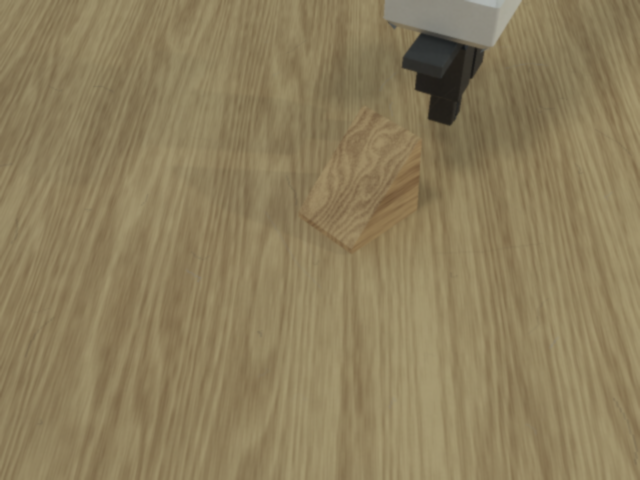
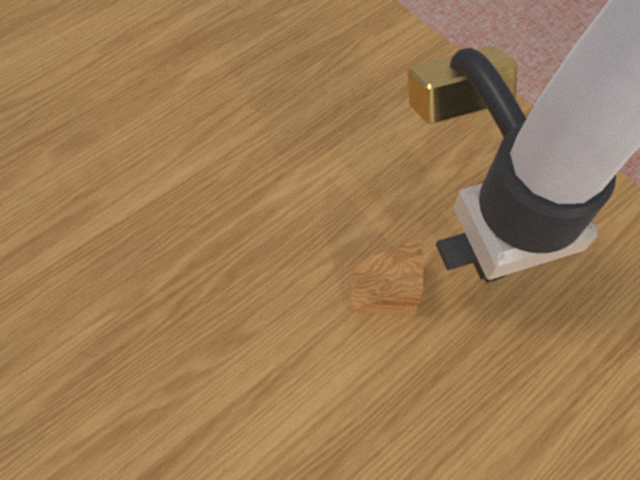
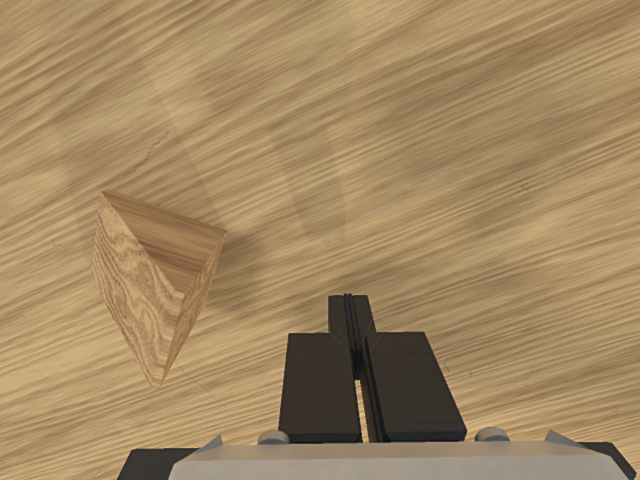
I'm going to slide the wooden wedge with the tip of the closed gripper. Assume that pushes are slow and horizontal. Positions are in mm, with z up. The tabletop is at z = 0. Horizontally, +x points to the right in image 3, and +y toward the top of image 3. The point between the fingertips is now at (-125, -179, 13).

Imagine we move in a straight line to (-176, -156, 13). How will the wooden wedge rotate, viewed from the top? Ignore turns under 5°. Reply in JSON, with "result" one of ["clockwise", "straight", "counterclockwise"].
{"result": "counterclockwise"}

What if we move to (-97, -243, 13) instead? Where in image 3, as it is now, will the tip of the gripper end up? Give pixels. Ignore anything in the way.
(408, 433)

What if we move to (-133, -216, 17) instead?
(321, 395)
